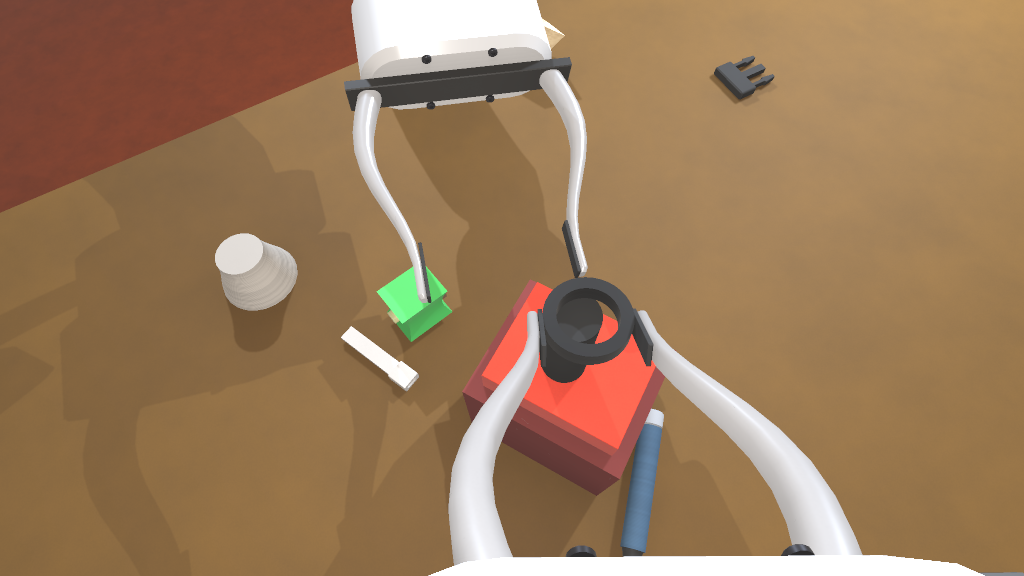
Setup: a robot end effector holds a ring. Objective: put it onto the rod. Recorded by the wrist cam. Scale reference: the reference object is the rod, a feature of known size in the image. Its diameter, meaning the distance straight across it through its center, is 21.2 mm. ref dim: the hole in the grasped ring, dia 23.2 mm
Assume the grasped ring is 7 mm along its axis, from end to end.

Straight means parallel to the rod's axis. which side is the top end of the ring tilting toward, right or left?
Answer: left
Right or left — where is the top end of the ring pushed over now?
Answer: It is pushed over to the left.
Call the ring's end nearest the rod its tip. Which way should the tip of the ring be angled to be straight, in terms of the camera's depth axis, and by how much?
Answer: Away from the camera, 6°
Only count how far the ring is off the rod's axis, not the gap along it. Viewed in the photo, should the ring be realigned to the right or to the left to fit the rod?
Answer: Left
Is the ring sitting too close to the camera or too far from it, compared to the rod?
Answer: Too close
